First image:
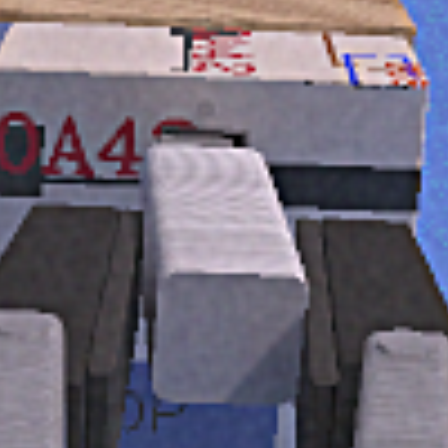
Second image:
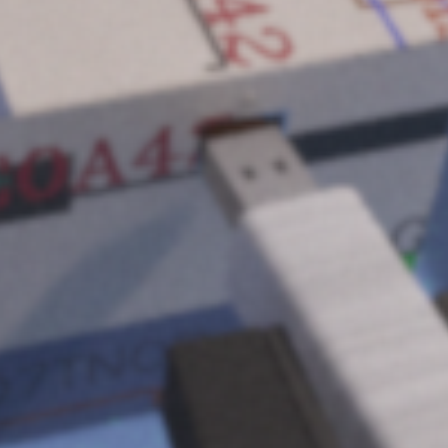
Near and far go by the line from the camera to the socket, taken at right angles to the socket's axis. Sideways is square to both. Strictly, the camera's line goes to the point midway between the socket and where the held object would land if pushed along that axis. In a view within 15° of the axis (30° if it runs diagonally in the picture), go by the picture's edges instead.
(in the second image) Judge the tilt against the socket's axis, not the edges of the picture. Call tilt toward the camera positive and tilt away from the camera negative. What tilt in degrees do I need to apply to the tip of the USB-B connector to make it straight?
-2°

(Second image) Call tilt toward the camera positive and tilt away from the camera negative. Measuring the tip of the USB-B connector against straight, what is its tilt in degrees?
+2°

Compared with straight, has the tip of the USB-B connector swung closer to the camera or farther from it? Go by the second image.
closer

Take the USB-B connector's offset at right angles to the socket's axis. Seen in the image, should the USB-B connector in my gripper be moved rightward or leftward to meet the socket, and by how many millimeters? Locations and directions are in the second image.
Rightward, 1 mm

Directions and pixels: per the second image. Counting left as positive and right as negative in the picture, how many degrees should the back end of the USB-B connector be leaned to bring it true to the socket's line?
4°

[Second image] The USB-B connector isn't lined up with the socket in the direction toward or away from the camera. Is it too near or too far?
Too near
